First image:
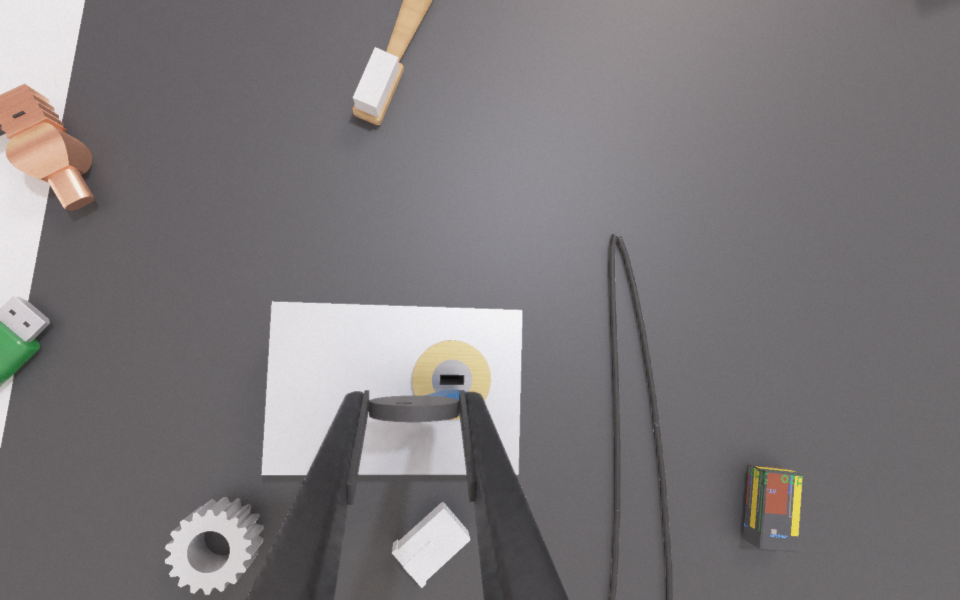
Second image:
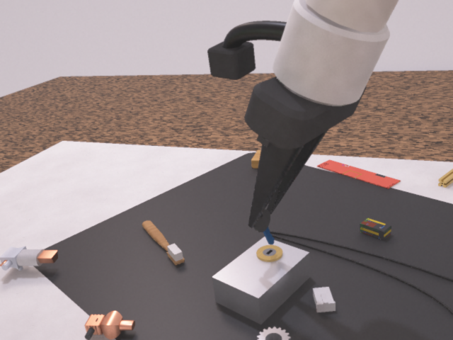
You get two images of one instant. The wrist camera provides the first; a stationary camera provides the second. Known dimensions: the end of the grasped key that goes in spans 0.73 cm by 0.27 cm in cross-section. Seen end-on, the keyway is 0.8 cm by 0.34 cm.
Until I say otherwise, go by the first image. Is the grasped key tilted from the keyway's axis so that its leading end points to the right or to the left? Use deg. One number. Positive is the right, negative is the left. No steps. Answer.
21.9
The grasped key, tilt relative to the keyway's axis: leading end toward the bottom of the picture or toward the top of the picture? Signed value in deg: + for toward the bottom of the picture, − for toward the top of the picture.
0.5
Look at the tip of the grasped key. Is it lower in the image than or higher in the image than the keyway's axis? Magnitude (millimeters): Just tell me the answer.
4 mm lower
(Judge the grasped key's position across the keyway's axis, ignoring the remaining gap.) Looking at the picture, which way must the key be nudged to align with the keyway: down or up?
Up
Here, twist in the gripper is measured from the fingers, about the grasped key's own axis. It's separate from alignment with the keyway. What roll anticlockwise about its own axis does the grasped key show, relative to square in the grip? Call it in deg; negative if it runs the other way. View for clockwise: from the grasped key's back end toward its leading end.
0.0
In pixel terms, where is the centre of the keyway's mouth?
(452, 379)
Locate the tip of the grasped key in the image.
(458, 394)
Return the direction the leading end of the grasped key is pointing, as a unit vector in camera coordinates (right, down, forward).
[0.26, 0.08, 0.96]
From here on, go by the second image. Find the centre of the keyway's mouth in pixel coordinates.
(269, 252)
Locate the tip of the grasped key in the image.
(272, 243)
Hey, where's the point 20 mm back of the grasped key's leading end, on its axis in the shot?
(266, 230)
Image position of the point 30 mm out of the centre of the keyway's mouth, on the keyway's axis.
(267, 225)
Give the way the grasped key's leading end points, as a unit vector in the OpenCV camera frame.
[0.34, 0.71, 0.62]
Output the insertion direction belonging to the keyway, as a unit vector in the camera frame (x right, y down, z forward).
[0.10, 0.91, 0.40]
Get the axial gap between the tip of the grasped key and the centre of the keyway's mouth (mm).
11
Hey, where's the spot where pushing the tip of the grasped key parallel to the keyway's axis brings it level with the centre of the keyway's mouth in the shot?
(273, 252)
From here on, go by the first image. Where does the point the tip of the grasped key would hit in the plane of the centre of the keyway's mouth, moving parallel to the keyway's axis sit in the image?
(455, 390)
